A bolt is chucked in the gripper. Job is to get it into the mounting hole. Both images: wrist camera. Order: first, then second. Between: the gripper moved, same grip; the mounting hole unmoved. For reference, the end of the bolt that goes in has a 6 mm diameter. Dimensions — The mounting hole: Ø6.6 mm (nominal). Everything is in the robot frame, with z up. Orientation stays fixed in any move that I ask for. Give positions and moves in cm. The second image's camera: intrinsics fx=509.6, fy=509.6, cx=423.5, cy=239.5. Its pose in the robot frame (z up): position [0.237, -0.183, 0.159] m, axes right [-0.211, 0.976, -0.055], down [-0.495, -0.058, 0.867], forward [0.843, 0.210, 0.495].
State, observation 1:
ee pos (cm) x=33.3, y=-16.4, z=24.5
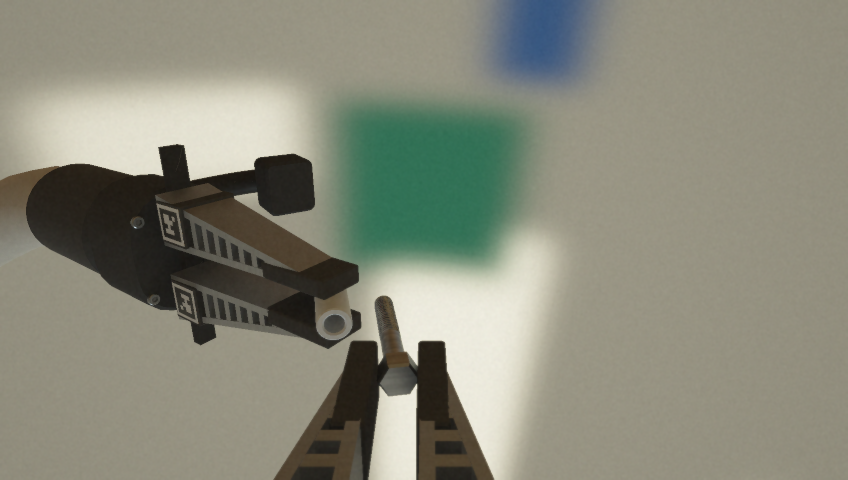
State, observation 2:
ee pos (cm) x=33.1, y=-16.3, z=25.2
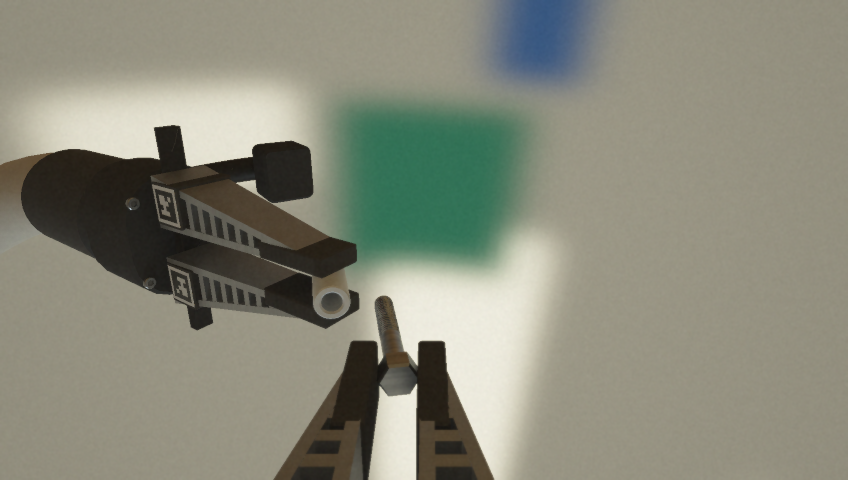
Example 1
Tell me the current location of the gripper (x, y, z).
x=33.1, y=-16.3, z=25.2

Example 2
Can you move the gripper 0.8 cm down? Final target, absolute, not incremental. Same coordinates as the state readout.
x=33.1, y=-16.3, z=24.4

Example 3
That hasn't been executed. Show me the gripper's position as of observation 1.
x=33.3, y=-16.4, z=24.5
